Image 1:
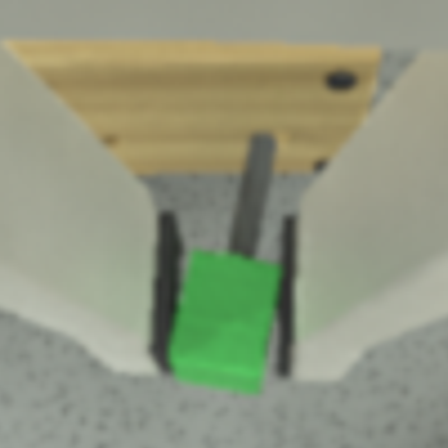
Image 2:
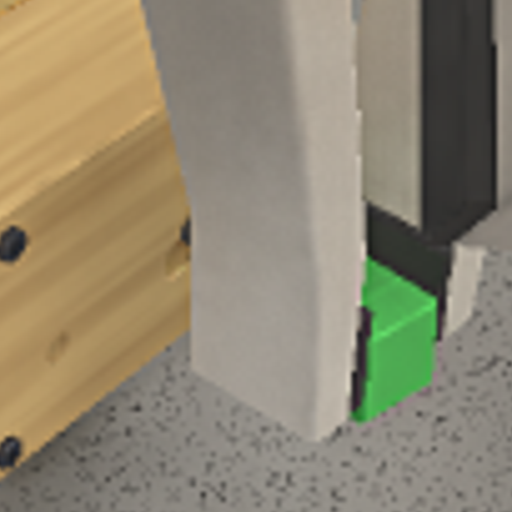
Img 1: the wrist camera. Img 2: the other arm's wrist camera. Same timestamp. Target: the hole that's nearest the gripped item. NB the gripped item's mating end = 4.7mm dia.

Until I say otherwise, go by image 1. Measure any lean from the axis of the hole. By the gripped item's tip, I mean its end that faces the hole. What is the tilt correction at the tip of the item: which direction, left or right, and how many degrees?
Left, 10°
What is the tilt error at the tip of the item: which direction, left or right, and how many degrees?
Right, 10°
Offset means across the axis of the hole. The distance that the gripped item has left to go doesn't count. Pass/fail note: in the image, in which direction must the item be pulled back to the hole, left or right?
Right
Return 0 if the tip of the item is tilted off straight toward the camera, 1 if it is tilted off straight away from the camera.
1
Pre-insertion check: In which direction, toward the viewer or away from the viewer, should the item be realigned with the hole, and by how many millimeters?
Away from the viewer, 7.4 mm
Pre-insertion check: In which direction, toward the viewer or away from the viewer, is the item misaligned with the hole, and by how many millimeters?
Toward the viewer, 7.4 mm
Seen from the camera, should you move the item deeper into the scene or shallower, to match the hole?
Deeper
